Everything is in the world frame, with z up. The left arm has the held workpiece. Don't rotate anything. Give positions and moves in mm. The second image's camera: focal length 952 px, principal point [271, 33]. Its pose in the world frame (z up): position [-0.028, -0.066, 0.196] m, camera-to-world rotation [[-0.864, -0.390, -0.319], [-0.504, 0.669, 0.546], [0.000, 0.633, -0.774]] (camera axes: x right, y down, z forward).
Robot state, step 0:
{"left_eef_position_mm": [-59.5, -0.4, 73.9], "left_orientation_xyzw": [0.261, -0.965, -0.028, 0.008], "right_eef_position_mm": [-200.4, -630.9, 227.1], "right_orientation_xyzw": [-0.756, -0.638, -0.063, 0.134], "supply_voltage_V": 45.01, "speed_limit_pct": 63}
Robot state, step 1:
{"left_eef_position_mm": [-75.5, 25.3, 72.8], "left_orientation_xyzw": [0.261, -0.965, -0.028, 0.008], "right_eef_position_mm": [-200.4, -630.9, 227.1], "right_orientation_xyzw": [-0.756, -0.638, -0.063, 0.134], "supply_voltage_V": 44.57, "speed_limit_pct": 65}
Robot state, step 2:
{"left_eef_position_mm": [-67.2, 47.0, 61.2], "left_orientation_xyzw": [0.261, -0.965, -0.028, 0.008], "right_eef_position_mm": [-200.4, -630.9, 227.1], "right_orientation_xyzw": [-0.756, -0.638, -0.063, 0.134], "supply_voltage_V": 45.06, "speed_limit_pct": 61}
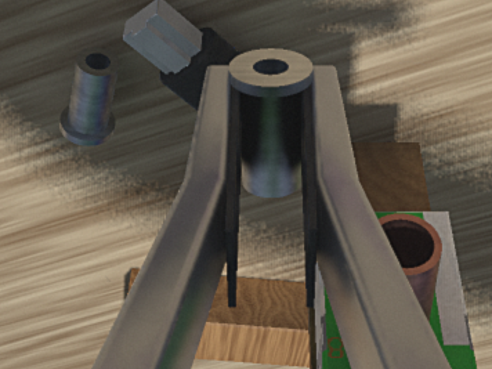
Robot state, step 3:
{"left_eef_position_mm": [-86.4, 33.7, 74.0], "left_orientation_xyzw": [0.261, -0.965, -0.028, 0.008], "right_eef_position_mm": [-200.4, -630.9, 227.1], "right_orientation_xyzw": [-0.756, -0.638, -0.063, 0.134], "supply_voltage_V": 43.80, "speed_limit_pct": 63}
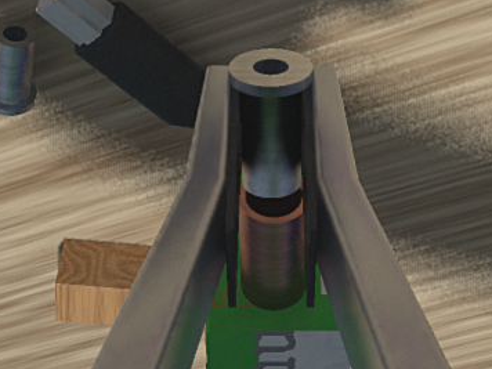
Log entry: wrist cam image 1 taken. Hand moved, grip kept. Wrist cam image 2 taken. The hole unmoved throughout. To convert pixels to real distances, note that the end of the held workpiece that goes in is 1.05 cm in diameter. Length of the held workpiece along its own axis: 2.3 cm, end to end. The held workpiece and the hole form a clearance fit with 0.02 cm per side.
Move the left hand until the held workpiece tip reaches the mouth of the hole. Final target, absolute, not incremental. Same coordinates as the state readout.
[-92.1, 42.6, 68.0]
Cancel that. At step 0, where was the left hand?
[-59.5, -0.4, 73.9]
